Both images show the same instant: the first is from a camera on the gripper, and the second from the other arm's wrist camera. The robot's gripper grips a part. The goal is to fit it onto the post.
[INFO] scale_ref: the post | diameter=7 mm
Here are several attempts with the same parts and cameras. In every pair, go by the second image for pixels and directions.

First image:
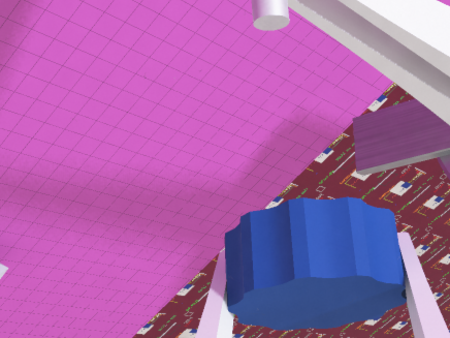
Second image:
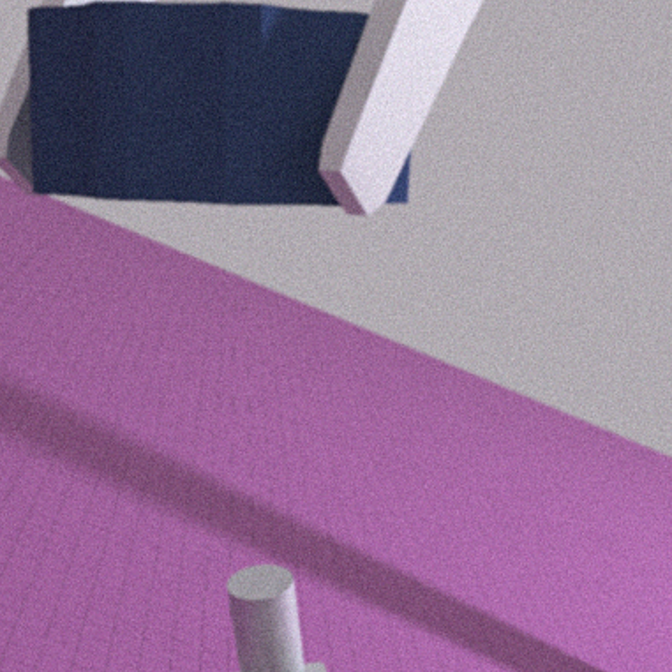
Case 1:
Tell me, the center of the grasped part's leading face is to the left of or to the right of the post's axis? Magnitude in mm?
right, 1.1 mm
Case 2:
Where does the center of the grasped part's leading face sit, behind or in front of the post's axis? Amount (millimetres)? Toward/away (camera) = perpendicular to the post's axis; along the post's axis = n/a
in front, 4.5 mm

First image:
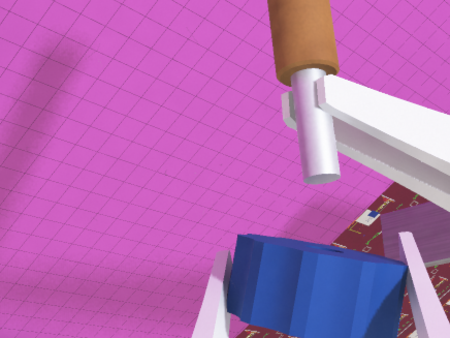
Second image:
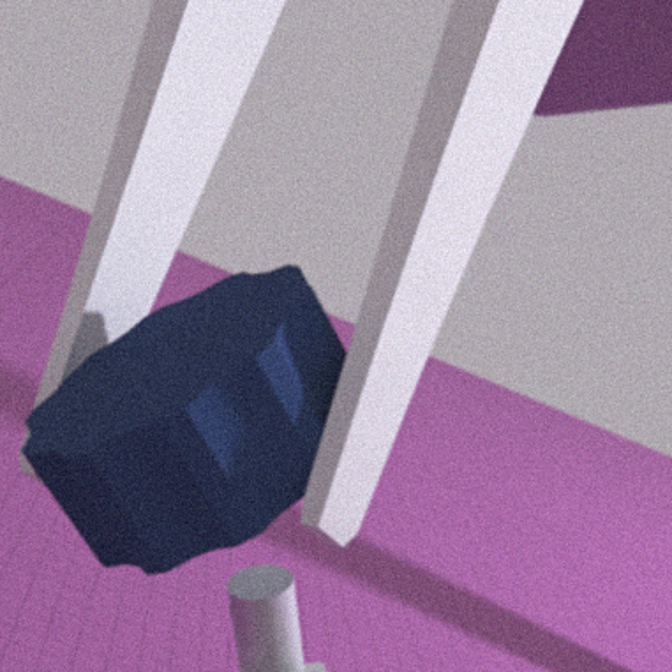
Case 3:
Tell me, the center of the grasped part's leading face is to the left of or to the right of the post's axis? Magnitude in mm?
left, 1.3 mm
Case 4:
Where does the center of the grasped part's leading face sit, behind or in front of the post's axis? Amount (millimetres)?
behind, 0.4 mm
